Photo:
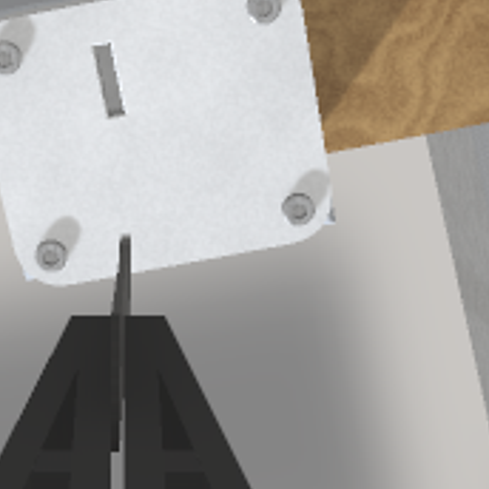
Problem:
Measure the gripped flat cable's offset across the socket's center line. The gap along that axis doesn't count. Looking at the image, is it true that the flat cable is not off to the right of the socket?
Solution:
No
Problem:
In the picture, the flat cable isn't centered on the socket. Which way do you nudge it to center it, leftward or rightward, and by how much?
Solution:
Leftward, 3 mm
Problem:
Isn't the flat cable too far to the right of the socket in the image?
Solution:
Yes
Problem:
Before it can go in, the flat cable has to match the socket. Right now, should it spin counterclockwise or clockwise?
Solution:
counterclockwise
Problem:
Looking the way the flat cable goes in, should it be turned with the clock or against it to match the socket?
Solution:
Against it
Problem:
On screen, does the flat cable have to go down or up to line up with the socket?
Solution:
Up
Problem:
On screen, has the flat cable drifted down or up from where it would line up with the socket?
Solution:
Down
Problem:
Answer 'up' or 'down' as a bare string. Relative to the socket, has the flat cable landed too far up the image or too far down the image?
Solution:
down
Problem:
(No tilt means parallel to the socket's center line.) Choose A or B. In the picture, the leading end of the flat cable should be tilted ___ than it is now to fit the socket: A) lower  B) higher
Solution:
B
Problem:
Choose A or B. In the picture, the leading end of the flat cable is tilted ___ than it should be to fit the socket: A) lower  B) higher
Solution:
A
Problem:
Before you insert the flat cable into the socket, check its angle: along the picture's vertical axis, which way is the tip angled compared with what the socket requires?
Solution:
Down
